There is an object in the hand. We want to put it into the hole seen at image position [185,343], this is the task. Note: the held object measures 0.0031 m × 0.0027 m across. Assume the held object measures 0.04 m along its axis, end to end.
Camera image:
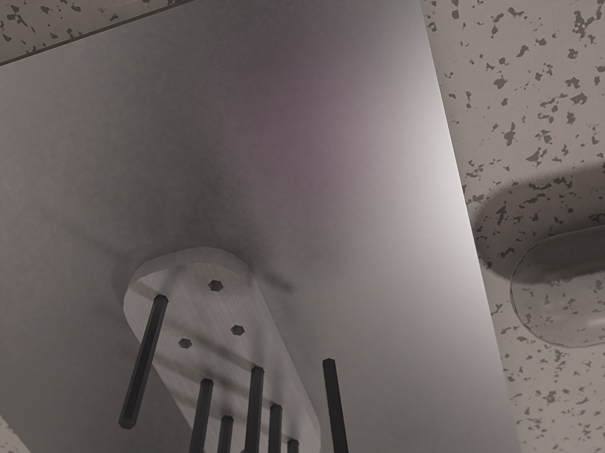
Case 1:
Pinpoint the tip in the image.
(328, 361)

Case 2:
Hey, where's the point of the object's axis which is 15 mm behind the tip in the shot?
(336, 421)

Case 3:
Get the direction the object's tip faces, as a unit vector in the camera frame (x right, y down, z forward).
[-0.09, -0.66, 0.75]

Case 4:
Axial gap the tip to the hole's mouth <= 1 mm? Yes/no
no

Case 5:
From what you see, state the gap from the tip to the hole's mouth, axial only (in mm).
10.3

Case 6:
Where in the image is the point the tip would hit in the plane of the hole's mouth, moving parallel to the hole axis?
(327, 330)

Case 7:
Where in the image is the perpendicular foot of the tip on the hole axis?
(178, 375)

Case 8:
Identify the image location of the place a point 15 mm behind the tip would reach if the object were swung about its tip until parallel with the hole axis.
(330, 414)

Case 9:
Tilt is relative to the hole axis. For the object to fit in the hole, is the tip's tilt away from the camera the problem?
No

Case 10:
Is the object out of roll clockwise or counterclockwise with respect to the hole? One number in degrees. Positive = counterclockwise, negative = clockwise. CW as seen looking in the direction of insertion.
-18

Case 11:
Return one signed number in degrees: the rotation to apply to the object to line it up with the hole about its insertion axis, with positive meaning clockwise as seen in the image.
-18

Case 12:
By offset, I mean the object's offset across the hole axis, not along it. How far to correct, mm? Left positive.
32.8 mm

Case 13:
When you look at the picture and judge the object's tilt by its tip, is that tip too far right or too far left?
The tip is too far left.

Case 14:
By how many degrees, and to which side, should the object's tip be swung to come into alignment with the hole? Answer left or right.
6 degrees, right

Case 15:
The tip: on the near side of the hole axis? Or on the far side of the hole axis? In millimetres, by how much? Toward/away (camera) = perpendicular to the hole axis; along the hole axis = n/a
7.4 mm to the near side

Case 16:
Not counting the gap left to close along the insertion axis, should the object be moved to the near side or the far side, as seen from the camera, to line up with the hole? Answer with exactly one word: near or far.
far
